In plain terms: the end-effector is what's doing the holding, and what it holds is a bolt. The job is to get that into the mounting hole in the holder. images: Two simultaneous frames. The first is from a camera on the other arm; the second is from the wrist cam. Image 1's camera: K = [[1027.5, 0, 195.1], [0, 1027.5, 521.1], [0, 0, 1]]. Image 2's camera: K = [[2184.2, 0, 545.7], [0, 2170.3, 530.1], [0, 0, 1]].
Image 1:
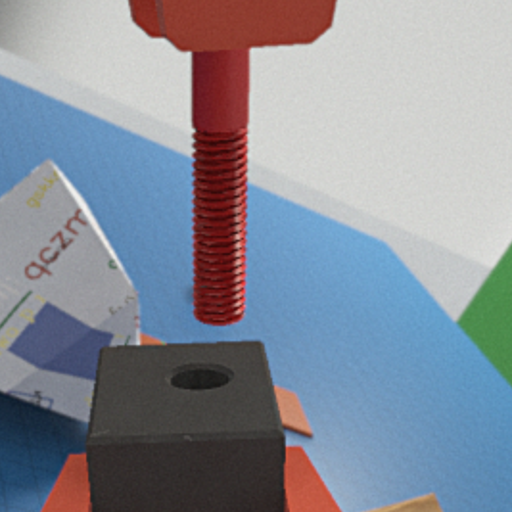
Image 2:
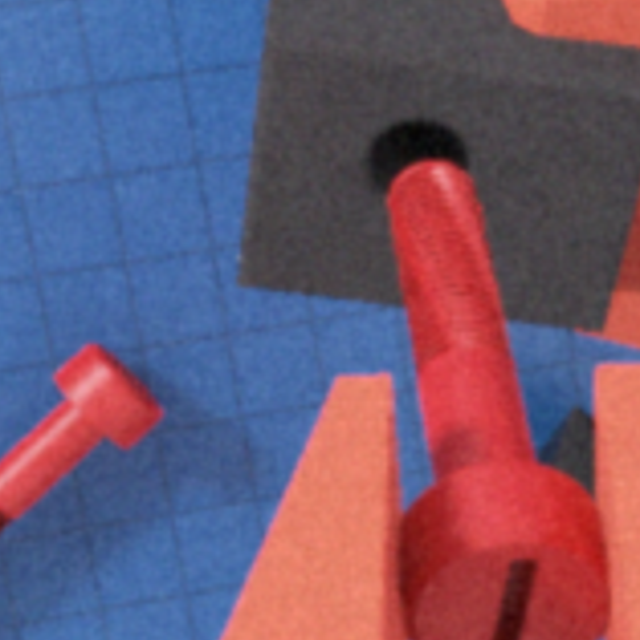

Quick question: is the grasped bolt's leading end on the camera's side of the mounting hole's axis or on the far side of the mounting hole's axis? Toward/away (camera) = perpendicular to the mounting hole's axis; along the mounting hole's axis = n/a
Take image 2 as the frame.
camera's side

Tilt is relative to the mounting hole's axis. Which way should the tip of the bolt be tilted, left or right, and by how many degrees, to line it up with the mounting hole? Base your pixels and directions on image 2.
Right, 5 degrees

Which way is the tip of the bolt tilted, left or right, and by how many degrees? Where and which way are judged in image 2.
Left, 5 degrees

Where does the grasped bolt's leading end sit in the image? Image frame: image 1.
(219, 315)

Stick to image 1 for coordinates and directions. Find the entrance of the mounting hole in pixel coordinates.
(199, 376)

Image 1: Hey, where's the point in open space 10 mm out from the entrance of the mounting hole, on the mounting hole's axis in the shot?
(197, 292)

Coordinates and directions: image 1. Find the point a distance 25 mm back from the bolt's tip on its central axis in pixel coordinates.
(220, 79)

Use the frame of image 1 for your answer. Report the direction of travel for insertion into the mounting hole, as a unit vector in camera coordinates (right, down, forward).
[0.03, 0.86, 0.51]

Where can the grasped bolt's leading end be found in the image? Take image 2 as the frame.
(432, 198)

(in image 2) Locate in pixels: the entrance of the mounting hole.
(419, 167)

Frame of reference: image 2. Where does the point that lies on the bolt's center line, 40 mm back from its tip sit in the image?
(509, 603)

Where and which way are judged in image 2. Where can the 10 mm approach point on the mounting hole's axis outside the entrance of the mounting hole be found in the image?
(419, 248)

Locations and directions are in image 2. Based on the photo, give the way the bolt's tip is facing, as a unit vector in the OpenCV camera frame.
[-0.14, -0.65, 0.75]

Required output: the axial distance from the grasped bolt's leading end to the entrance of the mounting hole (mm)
7.4 mm

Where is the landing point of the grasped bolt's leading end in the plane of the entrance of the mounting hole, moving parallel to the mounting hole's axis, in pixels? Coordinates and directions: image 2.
(431, 139)

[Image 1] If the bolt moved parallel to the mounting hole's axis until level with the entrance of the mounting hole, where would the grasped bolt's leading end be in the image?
(220, 377)

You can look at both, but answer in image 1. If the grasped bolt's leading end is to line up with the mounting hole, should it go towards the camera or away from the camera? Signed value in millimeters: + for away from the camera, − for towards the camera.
0.4
